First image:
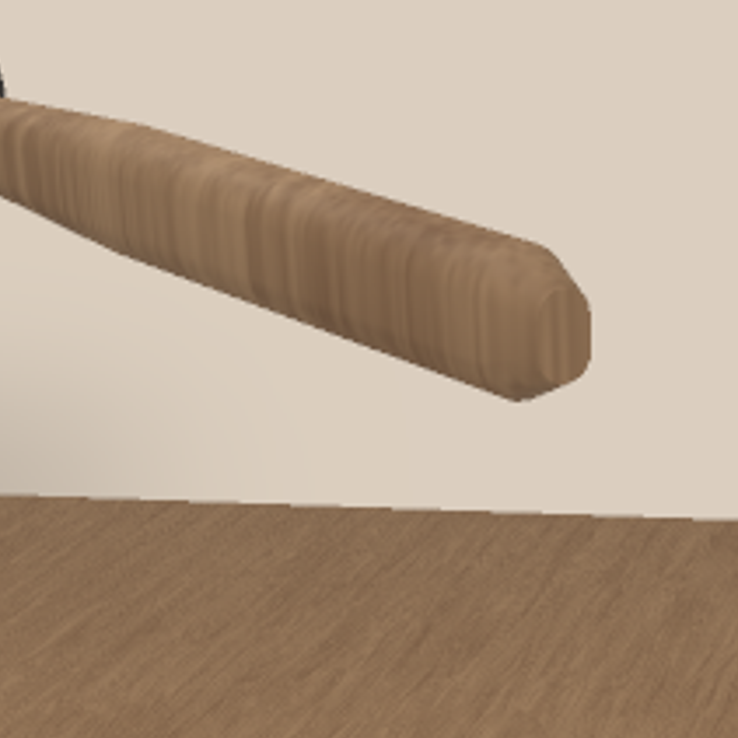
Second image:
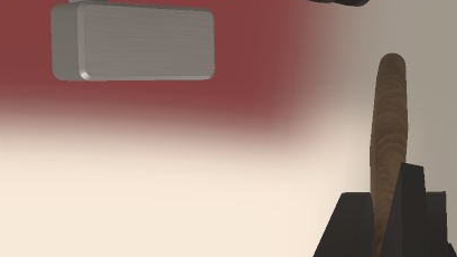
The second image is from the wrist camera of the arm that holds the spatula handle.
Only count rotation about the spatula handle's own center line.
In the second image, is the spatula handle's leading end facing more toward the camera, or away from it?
away

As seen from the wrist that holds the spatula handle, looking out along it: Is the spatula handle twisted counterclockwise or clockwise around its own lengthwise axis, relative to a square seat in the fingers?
clockwise

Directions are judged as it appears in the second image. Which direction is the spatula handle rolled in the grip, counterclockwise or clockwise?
clockwise

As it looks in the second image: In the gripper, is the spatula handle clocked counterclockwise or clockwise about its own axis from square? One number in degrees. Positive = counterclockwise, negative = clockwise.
-14
